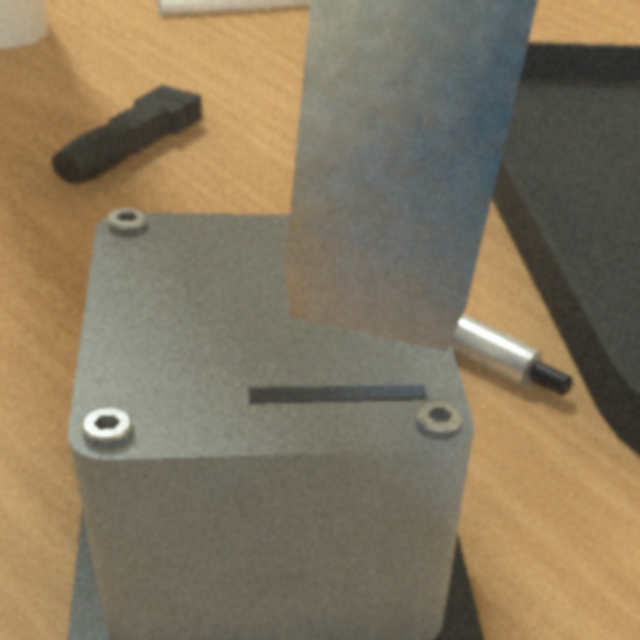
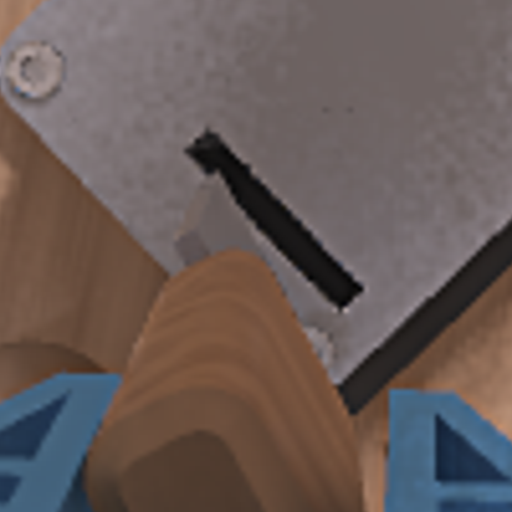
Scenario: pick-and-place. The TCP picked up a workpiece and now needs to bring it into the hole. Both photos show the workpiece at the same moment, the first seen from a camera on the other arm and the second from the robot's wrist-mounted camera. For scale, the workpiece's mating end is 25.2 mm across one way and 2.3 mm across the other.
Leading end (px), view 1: x=369, y=332
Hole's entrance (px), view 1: x=339, y=393
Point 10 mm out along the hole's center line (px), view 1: x=341, y=338
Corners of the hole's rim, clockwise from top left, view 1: x=248, y=386, x=424, y=383, x=428, y=399, x=249, y=403
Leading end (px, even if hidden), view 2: x=264, y=268
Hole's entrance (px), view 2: x=274, y=220
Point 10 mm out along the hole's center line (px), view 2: x=266, y=225
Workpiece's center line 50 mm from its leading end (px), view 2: x=259, y=329
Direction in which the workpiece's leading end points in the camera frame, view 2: [-0.01, 0.09, 1.00]
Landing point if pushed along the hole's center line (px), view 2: x=275, y=259
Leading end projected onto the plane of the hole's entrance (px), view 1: x=364, y=405

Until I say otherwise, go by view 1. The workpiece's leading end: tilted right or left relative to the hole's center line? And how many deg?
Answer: Left, 4.9°

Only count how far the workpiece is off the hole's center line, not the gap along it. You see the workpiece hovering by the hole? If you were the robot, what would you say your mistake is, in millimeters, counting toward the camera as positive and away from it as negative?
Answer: +2.7 mm

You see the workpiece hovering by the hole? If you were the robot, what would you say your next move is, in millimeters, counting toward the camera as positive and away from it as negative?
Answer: -2.7 mm

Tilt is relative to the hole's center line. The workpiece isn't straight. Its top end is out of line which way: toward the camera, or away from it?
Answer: away

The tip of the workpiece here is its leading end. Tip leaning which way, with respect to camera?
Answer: Toward the camera.

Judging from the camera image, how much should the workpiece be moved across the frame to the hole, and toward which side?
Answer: 3.9 mm toward the left

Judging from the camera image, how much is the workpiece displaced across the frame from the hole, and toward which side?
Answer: 3.9 mm toward the right

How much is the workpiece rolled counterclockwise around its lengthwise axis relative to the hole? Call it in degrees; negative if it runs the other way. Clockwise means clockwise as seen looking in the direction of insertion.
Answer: -16.0
